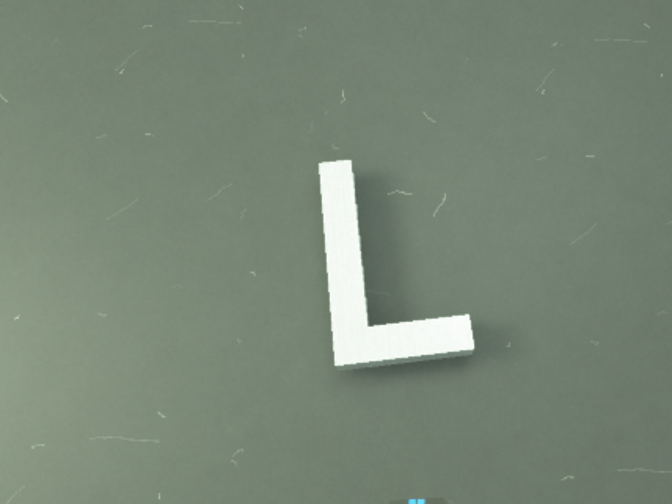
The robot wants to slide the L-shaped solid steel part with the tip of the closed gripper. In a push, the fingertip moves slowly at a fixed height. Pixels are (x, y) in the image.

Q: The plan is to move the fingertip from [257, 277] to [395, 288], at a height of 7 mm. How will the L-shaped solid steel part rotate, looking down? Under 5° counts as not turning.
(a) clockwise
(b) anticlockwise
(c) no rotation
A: c
